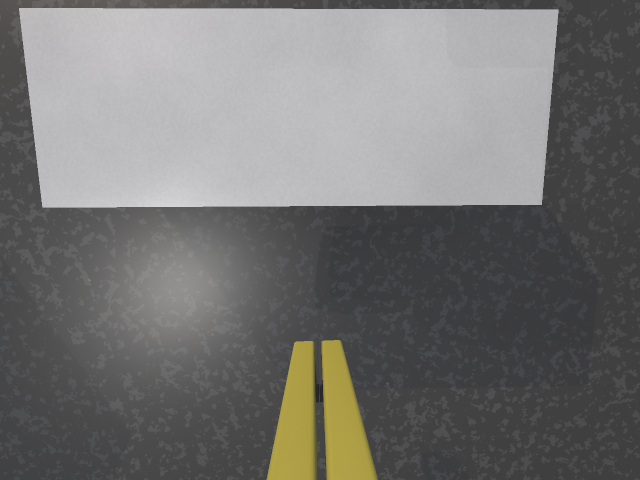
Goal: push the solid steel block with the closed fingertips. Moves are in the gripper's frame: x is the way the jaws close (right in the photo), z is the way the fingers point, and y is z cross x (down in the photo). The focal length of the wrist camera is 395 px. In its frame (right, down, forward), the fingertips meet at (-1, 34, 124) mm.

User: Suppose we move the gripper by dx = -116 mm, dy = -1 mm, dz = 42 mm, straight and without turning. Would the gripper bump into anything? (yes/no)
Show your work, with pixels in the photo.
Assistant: Path of the gripper's tip: (318, 348) to (28, 281)
Height above the table: 65 mm to 25 mm
Nothing is in the way.
Answer: no

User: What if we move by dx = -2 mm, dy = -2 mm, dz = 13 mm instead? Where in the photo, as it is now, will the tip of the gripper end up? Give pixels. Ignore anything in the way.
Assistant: (311, 315)

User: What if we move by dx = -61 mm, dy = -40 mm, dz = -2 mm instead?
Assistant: (81, 244)

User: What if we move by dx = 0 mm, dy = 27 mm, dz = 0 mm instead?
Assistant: (319, 407)

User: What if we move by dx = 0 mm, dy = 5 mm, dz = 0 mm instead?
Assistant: (318, 359)

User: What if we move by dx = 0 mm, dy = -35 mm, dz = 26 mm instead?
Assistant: (313, 212)

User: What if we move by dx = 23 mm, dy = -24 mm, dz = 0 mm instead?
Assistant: (394, 283)
